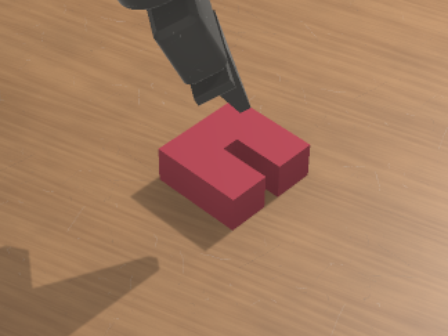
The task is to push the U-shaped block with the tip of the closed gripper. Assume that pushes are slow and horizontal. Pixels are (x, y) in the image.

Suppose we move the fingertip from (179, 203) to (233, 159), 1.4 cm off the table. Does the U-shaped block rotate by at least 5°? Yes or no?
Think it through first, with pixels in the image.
In the image, it goes mostly right.
The center of mass is at (232, 160).
The push's line passes through the center of mass.
Pushing right, through the center of mass, slides it with almost no turn.
Answer: No
